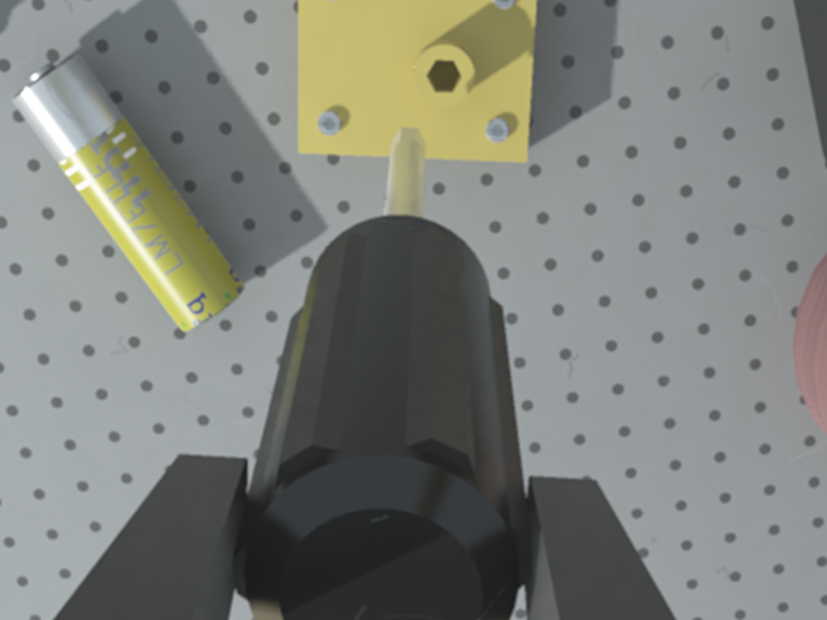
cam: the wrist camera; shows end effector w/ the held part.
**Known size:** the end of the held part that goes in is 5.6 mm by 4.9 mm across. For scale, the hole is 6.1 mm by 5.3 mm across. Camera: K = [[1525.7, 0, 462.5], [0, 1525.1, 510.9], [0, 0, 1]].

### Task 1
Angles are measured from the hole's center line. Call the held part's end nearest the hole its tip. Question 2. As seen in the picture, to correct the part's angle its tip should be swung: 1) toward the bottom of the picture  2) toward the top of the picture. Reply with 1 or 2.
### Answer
1

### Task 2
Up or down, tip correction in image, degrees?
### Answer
Down 3°

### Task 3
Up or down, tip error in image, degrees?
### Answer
Up 3°

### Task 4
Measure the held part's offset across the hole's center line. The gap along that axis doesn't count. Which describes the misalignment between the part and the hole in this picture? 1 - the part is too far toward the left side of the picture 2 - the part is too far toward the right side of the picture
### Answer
1

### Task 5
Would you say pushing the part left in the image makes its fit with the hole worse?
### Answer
Yes

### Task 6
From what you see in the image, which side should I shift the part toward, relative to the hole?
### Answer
The right

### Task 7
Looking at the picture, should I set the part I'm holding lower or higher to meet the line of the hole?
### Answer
higher

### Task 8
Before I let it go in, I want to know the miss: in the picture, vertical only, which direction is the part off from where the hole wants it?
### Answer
Down

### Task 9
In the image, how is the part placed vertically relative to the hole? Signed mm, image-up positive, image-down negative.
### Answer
-9.5 mm
